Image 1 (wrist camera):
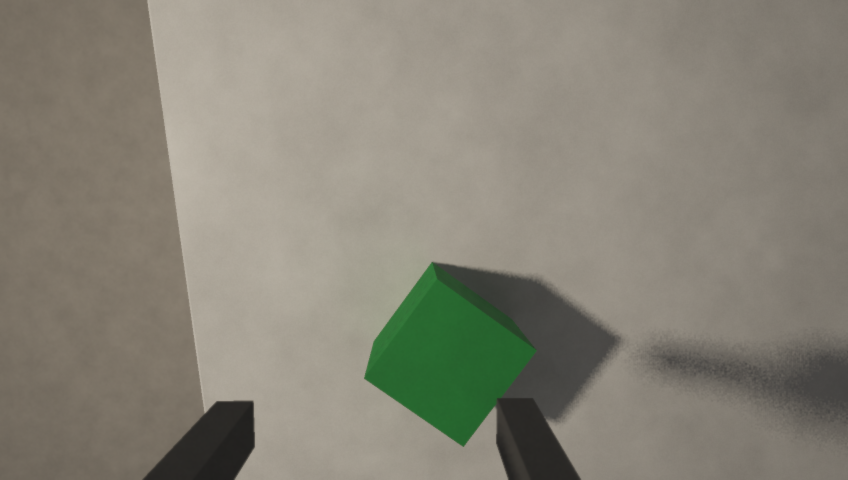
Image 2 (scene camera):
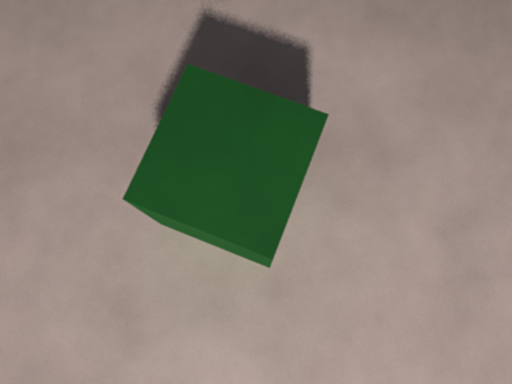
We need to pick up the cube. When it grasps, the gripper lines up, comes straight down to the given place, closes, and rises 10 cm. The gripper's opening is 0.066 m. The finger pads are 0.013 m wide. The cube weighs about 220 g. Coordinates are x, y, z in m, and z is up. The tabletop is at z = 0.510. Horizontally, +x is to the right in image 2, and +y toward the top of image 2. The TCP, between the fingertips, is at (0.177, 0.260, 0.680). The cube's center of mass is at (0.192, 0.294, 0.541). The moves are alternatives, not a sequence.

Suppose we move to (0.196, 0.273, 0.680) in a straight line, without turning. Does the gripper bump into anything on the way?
No

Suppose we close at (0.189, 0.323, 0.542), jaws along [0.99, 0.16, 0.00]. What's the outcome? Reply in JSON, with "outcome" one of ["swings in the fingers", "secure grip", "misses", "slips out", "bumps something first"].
{"outcome": "slips out"}
